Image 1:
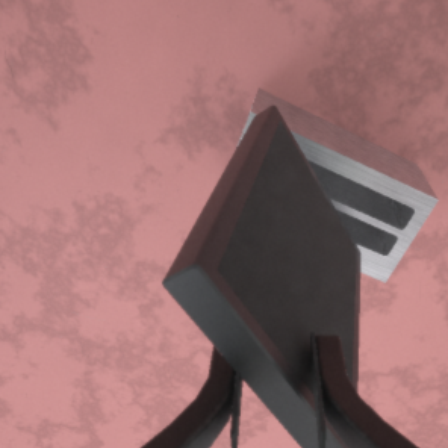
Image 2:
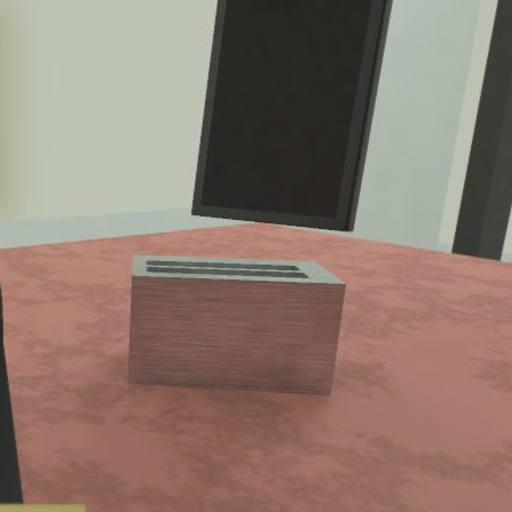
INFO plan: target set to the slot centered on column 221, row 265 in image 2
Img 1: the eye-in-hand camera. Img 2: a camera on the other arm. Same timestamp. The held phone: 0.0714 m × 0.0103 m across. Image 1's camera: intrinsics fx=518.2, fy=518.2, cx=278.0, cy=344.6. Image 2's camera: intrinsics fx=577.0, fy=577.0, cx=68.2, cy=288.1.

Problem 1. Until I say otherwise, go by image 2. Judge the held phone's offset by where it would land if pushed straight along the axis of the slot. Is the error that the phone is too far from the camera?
No
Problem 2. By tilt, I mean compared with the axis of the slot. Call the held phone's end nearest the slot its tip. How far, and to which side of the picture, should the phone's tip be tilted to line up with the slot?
3° to the right
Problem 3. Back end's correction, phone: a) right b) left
b
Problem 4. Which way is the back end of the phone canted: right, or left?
It's canted right.
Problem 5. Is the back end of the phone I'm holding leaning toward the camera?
No.
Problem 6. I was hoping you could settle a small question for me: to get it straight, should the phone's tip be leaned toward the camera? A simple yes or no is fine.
No
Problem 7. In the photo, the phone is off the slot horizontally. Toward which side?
The right side
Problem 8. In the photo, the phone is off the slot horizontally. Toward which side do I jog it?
The left side
